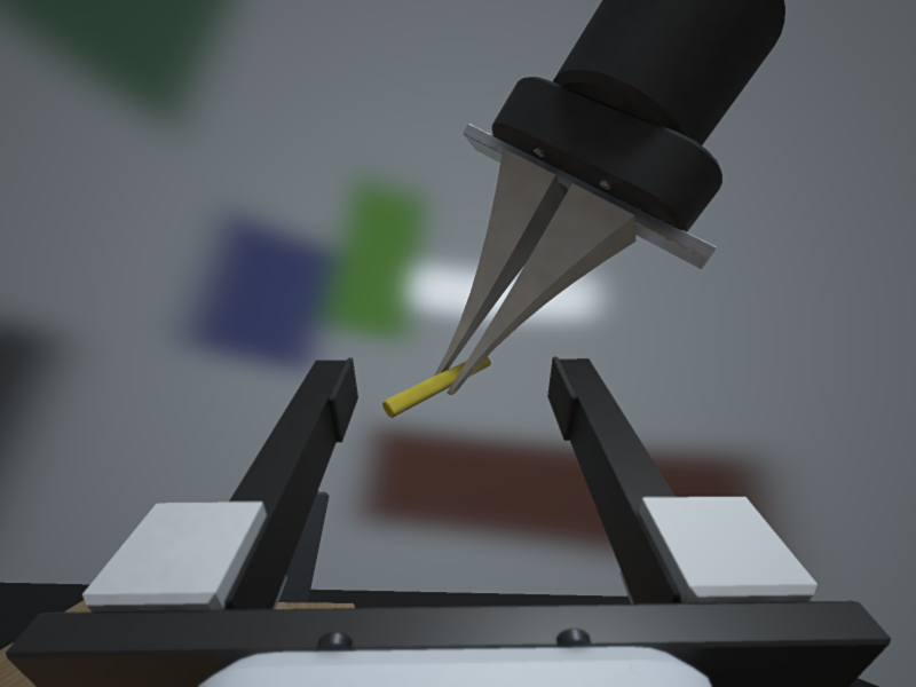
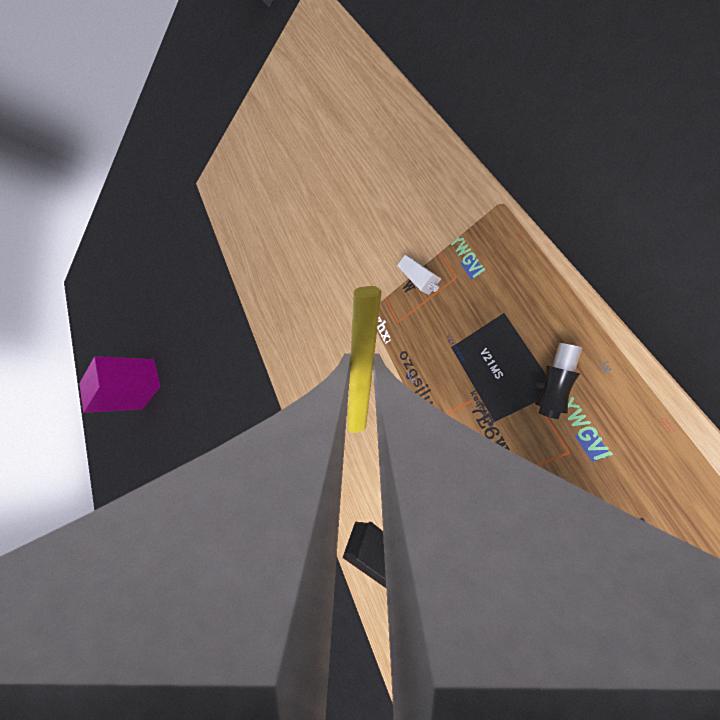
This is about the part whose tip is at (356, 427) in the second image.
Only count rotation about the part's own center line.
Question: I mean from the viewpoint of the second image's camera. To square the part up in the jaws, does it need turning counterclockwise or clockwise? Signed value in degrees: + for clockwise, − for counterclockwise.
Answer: 18
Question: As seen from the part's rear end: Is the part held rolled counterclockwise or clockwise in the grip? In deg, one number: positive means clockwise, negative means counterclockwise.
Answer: -18
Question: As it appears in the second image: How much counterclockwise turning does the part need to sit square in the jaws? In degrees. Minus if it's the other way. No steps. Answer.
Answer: -18
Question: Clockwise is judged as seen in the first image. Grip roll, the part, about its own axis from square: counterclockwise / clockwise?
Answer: clockwise
